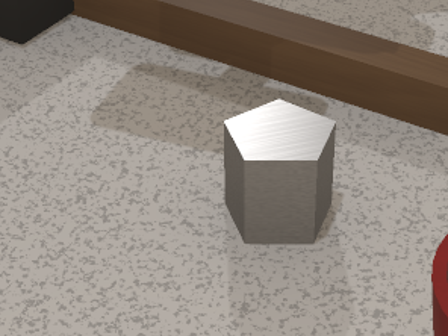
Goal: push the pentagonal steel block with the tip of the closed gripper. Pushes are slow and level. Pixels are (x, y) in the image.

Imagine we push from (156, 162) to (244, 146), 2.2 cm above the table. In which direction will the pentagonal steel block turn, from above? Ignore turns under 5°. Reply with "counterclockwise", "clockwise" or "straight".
clockwise
